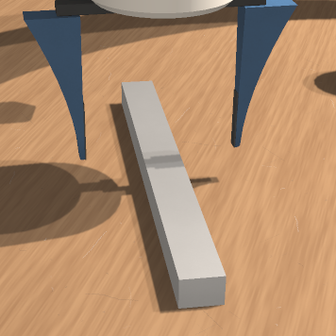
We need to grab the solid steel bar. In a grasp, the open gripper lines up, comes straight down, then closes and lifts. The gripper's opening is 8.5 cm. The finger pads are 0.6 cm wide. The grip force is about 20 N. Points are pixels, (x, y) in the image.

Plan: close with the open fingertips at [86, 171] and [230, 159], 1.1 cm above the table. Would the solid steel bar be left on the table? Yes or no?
No
